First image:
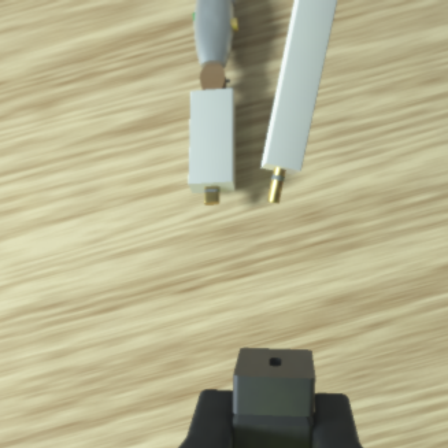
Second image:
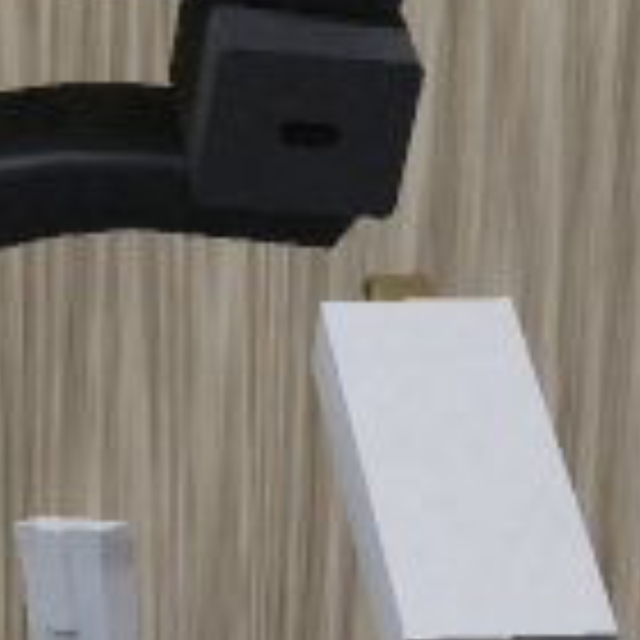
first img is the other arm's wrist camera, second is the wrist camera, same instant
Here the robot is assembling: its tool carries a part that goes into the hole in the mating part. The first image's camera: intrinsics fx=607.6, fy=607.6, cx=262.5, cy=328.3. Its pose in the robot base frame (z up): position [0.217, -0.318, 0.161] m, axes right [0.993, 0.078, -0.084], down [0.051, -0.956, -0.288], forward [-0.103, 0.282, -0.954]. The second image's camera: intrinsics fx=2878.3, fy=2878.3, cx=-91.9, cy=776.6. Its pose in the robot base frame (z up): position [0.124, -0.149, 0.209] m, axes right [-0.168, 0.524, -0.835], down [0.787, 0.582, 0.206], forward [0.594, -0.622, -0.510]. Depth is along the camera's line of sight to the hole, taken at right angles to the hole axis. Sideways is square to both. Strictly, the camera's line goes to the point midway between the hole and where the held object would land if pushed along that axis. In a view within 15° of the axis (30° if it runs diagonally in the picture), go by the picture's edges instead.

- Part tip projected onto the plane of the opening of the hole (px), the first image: (268, 357)
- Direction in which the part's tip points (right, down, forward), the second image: [-0.06, -0.74, 0.67]
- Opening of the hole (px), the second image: (308, 135)
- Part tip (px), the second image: (396, 283)
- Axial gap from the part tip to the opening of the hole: 25.4 mm
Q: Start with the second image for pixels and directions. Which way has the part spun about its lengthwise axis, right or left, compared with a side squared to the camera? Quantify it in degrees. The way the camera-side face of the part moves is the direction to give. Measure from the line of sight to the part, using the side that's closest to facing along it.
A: Right, 20 degrees
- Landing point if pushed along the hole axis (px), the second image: (344, 124)
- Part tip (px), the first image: (273, 202)
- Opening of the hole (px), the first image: (275, 361)
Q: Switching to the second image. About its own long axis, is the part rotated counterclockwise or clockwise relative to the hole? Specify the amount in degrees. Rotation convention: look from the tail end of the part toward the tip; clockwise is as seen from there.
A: Counterclockwise, 5 degrees
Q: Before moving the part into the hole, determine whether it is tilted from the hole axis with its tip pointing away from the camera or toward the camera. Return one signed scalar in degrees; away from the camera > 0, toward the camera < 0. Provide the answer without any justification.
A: -11
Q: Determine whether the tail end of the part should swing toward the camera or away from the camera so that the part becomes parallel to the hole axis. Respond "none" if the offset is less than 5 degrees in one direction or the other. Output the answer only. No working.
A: Toward
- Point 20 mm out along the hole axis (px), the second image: (345, 258)
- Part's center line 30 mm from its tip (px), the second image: (484, 592)
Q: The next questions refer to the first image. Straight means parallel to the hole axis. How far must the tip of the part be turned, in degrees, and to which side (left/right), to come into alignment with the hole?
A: 10 degrees, right
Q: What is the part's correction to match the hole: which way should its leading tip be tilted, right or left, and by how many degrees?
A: Right, 10 degrees
